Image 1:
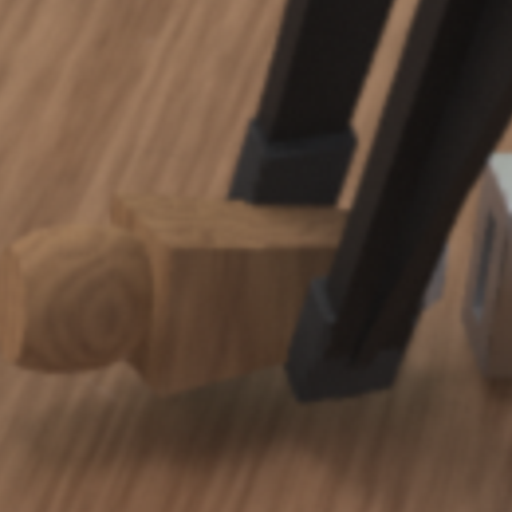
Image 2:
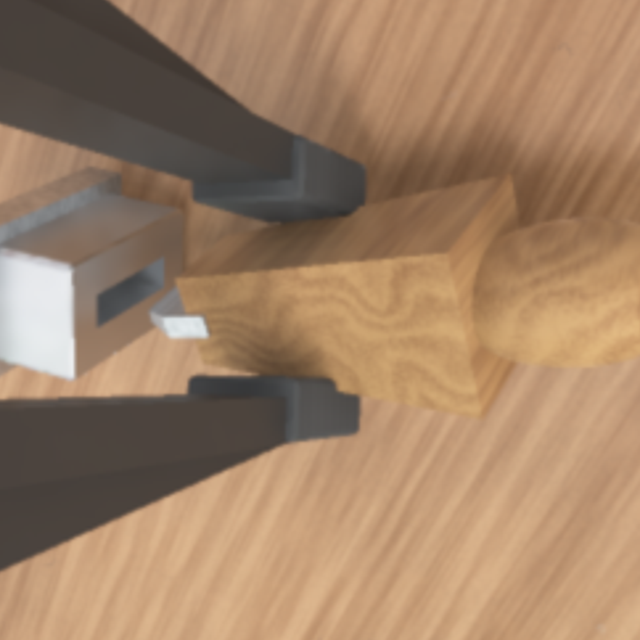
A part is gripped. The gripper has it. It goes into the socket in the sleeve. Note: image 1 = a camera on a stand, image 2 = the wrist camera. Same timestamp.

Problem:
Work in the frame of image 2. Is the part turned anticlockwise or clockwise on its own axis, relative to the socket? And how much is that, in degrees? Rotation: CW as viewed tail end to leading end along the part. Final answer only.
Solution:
9° anticlockwise
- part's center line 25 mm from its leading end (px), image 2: [337, 296]
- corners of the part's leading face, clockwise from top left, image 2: [148, 310], [183, 279], [187, 290], [152, 322]
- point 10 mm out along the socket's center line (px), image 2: [197, 307]

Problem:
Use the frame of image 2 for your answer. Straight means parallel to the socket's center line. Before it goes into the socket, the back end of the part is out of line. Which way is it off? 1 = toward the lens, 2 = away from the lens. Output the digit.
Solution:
1

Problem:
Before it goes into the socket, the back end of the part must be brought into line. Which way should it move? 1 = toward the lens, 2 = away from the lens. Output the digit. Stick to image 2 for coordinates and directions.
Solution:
2
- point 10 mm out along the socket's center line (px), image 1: [411, 265]
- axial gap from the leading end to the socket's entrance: 5.7 mm
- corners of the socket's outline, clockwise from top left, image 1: [488, 205], [496, 223], [479, 325], [472, 306]
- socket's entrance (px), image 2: [131, 291]
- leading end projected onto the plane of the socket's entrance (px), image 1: [484, 265]
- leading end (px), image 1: [443, 264]
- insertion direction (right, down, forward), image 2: [-0.91, -0.23, 0.35]
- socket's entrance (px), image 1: [484, 265]
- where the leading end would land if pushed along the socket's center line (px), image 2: [131, 291]

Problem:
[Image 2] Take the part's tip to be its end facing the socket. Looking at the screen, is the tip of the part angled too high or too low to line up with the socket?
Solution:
Too low

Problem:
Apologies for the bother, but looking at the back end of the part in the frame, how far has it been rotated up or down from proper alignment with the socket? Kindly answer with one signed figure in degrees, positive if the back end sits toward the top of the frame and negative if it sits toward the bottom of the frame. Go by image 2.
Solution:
+12°

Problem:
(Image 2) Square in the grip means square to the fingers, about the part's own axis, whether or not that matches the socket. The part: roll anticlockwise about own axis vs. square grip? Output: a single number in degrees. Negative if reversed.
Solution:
31
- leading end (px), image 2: [168, 300]

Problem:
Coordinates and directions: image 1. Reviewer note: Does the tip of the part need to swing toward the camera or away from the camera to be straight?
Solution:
The tip needs to swing 15° toward the camera.

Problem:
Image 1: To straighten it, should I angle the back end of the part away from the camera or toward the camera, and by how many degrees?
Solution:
Away from the camera, 15 degrees
